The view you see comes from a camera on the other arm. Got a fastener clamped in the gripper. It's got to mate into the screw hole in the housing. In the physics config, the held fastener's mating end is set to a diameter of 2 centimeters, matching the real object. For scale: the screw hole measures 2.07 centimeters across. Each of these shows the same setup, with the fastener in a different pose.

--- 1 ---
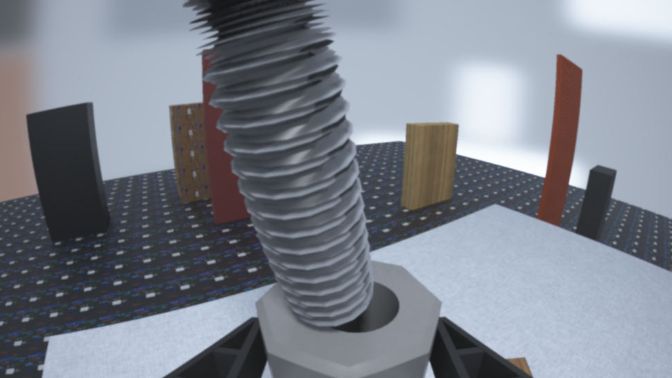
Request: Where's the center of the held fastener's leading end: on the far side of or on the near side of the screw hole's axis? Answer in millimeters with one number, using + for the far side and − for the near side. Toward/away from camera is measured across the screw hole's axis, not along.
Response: -2.2
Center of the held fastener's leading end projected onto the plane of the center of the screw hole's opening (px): [331, 309]
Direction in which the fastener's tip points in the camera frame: [0.16, 0.82, 0.55]

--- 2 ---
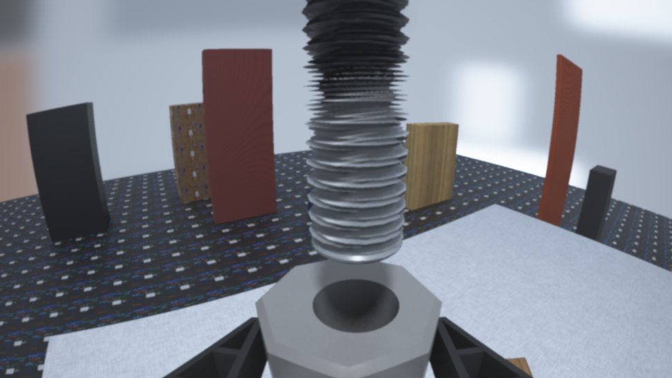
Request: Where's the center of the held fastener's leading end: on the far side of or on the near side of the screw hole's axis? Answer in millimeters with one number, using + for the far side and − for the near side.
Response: 0.0
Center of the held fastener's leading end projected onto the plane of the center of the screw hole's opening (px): [356, 303]
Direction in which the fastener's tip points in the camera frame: [0.02, 0.95, 0.32]

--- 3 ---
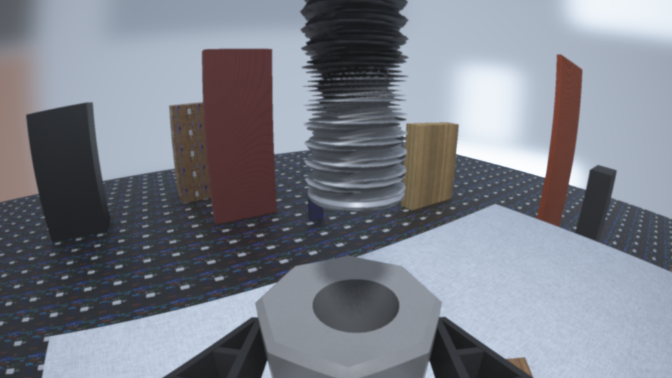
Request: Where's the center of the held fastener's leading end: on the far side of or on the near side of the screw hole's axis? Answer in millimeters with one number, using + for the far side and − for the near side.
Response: -0.2
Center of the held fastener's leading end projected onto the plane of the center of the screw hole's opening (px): [355, 303]
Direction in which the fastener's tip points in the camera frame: [0.02, 0.95, 0.31]
